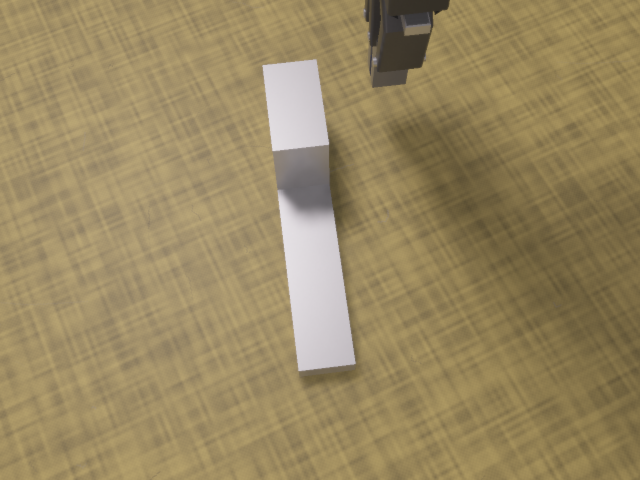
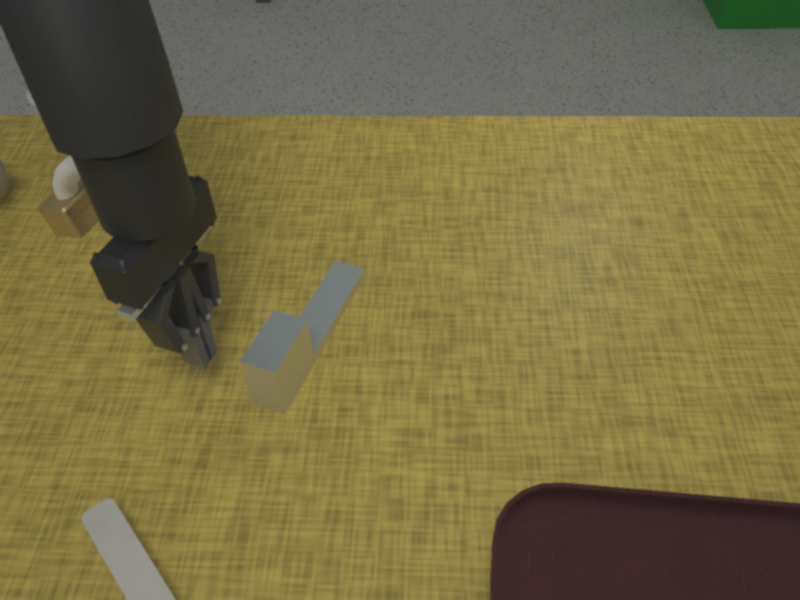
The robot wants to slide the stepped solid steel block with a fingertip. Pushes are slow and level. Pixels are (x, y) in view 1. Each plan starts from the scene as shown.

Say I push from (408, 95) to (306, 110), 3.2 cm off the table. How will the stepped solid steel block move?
It slides, and turns counterclockwise by about 10° (seen from above).

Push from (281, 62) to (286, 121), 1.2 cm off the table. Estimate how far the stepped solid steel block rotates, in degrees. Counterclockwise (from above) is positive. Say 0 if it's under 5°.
0

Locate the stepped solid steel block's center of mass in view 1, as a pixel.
(301, 171)

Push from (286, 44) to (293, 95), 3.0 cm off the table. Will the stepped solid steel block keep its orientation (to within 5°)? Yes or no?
Yes

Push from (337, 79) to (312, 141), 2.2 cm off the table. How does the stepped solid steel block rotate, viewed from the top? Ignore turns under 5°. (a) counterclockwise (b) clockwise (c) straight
a

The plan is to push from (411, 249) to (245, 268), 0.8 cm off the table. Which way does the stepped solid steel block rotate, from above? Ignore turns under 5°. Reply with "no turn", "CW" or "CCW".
CW

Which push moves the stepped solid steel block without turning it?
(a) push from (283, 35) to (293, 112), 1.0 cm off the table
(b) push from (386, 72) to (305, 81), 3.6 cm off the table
(a)
